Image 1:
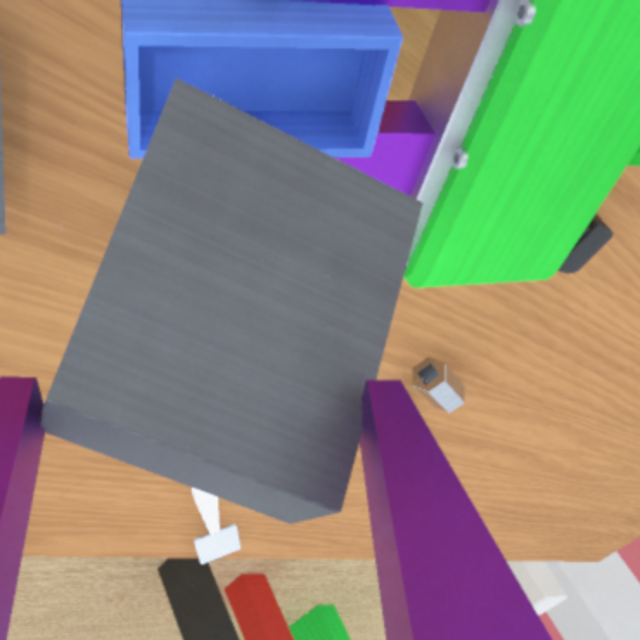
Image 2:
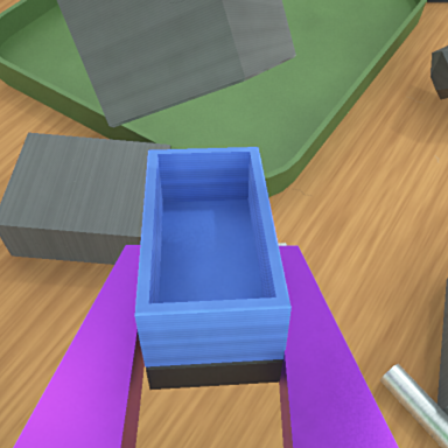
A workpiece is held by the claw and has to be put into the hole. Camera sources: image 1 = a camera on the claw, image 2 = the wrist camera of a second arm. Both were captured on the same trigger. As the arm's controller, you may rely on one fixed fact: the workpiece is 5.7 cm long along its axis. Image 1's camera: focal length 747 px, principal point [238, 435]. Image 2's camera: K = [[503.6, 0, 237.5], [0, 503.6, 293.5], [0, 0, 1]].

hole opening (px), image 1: [260, 101]
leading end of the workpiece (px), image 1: [283, 172]
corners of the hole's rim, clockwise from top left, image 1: [138, 45], [389, 49], [363, 148], [140, 150]
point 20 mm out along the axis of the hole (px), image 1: [276, 163]
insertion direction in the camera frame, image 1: [-0.13, -0.83, 0.55]
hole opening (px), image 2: [207, 214]
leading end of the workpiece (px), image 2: [221, 85]
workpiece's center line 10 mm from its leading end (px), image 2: [200, 21]
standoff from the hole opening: 26.7 mm
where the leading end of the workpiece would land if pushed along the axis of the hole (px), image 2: [222, 213]
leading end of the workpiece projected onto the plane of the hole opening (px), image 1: [260, 87]

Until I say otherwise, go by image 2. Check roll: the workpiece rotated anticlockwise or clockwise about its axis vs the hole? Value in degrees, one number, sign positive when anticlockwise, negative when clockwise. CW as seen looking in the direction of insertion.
-15

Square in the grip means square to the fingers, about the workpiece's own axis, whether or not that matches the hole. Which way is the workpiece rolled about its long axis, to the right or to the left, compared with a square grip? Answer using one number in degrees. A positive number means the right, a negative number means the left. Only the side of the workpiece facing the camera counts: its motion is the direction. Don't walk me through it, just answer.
-17

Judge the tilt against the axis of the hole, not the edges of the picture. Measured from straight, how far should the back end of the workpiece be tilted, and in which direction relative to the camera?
23°, toward the camera

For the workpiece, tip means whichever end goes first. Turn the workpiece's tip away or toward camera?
away
